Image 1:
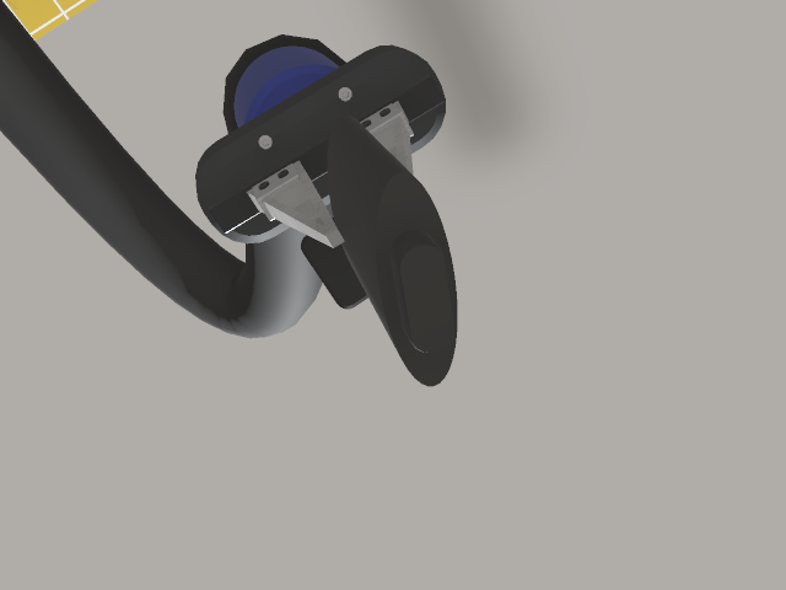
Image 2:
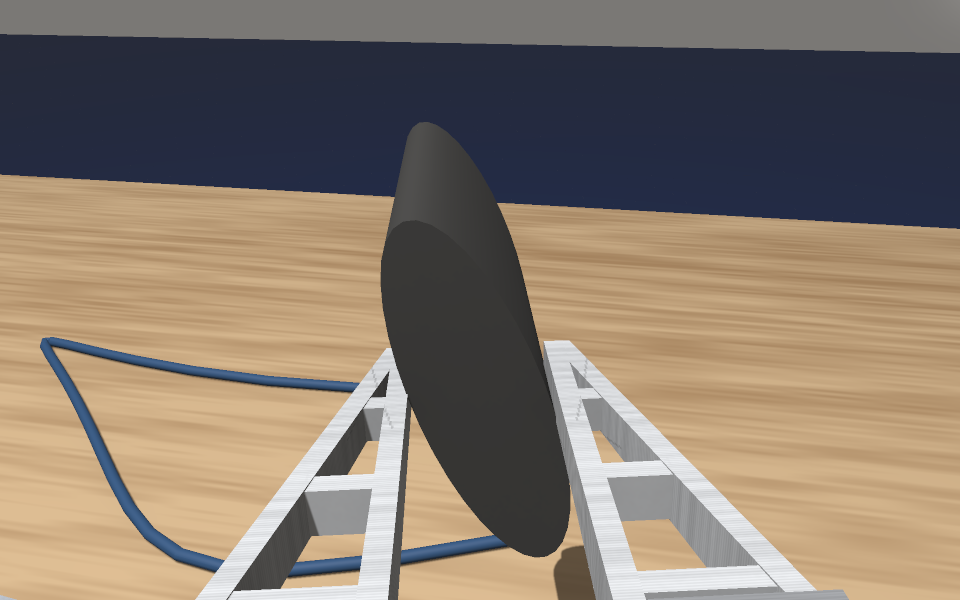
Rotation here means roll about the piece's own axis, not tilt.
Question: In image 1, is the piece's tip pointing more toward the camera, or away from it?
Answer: toward

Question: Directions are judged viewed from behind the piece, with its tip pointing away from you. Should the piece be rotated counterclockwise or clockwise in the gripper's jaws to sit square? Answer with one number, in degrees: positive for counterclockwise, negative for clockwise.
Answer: -19

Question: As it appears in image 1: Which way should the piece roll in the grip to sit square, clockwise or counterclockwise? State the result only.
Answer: counterclockwise
